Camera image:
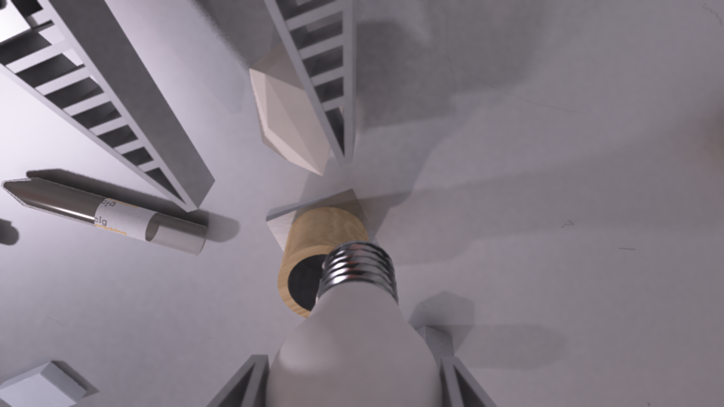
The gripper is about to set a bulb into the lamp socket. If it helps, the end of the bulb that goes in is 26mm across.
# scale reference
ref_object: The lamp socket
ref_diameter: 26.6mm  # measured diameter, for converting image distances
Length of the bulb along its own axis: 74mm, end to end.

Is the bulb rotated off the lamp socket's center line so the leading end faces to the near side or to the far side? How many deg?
2° to the far side
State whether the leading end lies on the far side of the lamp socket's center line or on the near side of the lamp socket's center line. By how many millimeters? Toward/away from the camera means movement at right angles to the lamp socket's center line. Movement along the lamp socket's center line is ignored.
7 mm to the near side
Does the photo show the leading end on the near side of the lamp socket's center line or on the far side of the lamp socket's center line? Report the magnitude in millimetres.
7 mm to the near side
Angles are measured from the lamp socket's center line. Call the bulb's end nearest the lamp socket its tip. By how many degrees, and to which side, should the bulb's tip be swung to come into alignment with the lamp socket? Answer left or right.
2 degrees, left
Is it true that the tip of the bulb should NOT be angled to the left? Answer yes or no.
no
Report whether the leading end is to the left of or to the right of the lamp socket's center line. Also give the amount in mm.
12 mm right
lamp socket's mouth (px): (324, 285)
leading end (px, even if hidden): (358, 270)
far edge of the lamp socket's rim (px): (324, 314)
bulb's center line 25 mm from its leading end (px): (356, 316)
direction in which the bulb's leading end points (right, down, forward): [0.01, -0.41, 0.91]
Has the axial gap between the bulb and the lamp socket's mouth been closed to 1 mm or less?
yes
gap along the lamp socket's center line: 1 mm
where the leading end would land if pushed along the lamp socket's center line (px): (358, 269)
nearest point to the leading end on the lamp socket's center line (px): (324, 286)
